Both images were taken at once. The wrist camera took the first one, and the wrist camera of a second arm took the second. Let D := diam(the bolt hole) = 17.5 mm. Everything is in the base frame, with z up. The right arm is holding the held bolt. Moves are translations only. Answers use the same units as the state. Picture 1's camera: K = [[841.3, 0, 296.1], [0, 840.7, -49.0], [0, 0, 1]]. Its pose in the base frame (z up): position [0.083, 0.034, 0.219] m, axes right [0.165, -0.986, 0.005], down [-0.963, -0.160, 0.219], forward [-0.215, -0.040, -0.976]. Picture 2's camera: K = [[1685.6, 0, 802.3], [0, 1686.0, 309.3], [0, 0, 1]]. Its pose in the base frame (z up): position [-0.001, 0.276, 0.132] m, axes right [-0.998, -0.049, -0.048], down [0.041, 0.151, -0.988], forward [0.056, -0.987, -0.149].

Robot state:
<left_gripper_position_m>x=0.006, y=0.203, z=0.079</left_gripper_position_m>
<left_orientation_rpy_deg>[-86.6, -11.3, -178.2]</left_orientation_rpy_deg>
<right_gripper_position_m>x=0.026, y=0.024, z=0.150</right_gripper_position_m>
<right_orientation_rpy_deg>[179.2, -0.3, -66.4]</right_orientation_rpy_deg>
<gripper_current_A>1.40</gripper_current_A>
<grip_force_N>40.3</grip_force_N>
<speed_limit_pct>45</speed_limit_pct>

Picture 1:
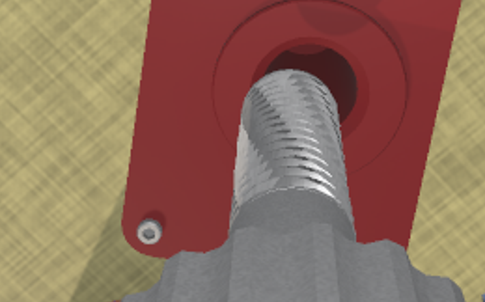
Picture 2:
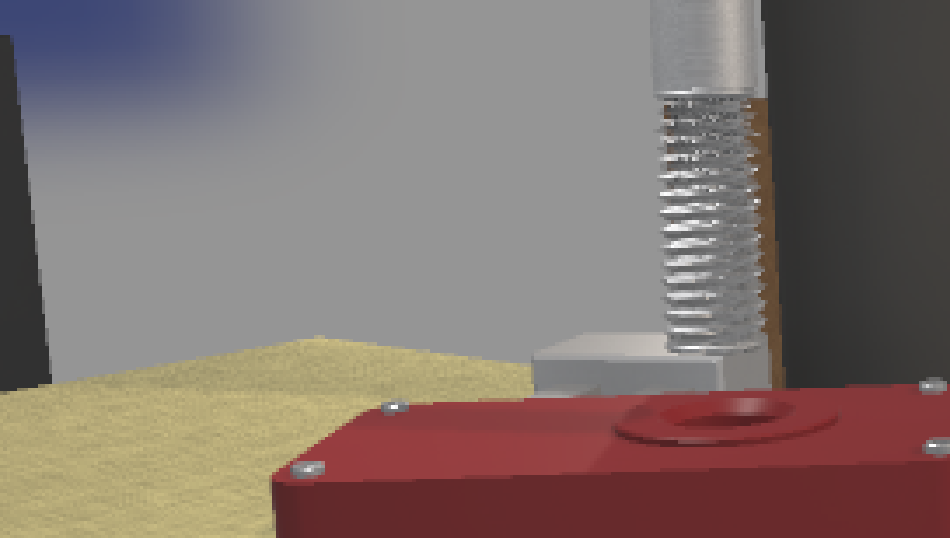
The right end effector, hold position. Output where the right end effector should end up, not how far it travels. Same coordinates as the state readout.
x=0.026, y=0.024, z=0.150
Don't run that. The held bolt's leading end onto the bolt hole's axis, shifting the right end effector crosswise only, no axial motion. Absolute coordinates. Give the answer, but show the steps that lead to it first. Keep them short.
Now at x=0.026, y=0.024, z=0.150
Move by x=-0.001, y=-0.004, z=0.000
x: 0.026 - 0.001 = 0.025
y: 0.024 - 0.004 = 0.020
z: 0.150 + 0.000 = 0.150
Answer: x=0.025, y=0.020, z=0.150
